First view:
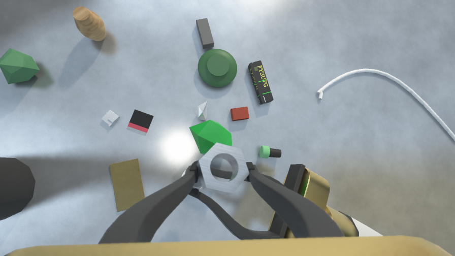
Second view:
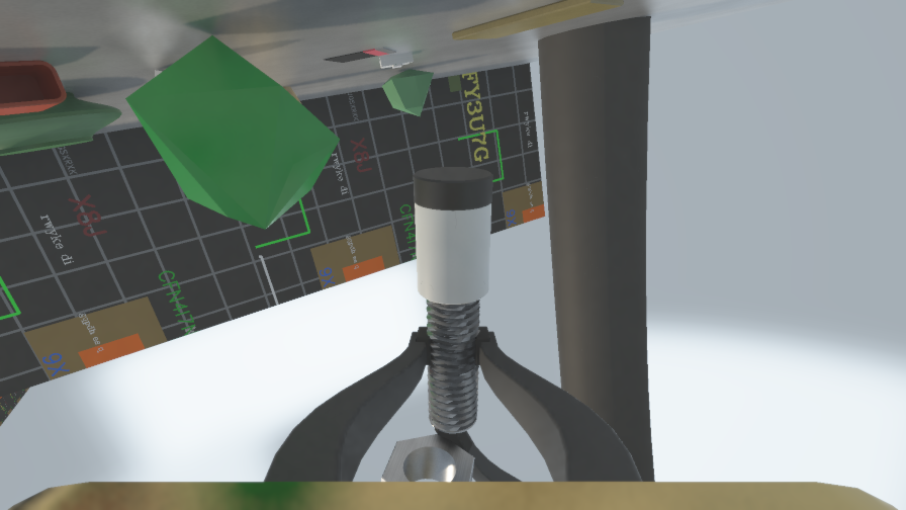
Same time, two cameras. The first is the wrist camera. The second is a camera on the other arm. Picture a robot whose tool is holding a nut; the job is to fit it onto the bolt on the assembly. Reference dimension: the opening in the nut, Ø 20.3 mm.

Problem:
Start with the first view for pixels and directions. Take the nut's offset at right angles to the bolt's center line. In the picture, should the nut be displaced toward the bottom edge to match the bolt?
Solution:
Yes
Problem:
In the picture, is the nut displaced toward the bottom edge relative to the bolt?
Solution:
No
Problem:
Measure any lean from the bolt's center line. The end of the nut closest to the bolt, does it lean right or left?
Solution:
It leans left.
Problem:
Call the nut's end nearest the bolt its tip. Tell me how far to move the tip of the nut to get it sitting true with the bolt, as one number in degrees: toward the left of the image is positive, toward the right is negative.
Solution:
-2°
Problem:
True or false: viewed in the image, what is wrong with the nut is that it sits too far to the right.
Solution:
True
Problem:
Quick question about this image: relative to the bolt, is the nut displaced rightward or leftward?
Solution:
It's displaced rightward.
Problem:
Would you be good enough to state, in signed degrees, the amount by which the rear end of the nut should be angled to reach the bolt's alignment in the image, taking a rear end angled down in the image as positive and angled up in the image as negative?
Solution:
+4°
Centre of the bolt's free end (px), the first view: (197, 175)
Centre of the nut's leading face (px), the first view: (219, 171)
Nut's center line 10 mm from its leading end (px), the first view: (222, 168)
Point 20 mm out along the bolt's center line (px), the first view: (198, 173)
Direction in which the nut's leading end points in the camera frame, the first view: [-0.23, 0.34, 0.91]
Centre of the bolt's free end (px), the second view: (453, 417)
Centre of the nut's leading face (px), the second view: (429, 466)
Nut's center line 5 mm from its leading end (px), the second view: (429, 476)
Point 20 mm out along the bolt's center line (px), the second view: (453, 455)
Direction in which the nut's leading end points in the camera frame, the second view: [0.08, -0.94, -0.34]
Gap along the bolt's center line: 11.3 mm
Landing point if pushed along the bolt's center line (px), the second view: (429, 443)
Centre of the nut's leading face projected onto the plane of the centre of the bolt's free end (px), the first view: (217, 172)
